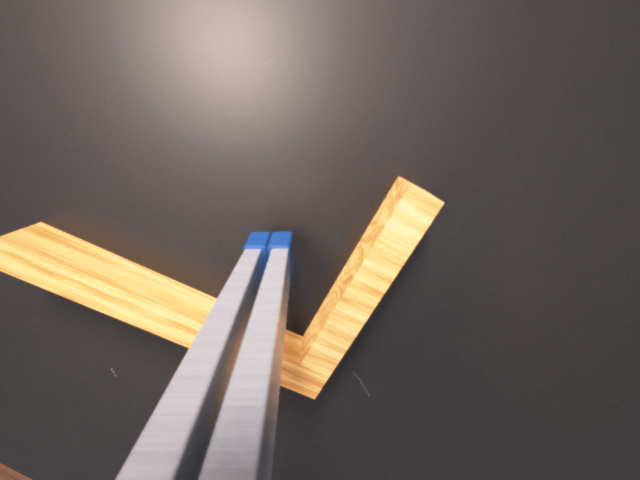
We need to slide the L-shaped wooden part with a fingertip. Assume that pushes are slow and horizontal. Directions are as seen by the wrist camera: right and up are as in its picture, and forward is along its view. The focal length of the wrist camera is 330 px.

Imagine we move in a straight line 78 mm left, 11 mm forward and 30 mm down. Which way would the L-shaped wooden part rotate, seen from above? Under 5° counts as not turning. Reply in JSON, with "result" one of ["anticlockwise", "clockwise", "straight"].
{"result": "anticlockwise"}

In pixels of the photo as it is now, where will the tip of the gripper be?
(116, 310)

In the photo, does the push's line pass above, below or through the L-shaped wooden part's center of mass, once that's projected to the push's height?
Above it
